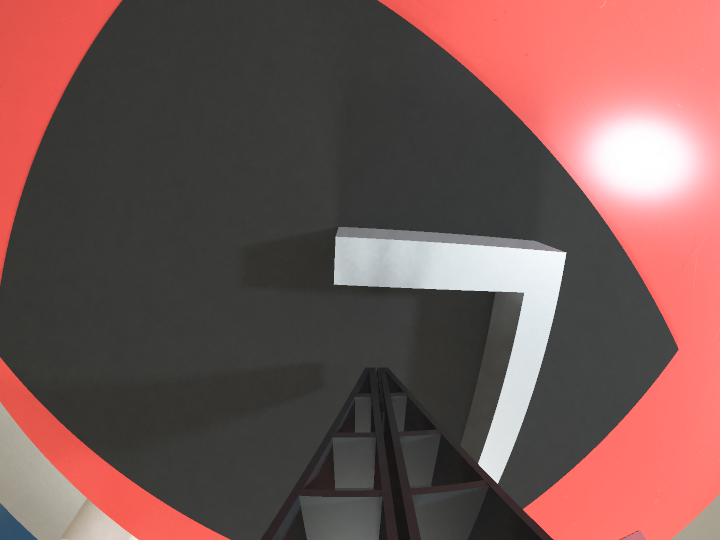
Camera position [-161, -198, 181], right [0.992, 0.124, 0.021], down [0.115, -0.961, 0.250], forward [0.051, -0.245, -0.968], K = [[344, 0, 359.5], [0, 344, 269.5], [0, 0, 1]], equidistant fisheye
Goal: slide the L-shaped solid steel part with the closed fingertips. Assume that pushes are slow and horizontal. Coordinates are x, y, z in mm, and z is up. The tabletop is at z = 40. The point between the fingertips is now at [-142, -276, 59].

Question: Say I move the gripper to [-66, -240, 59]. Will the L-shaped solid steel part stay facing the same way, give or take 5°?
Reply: Yes
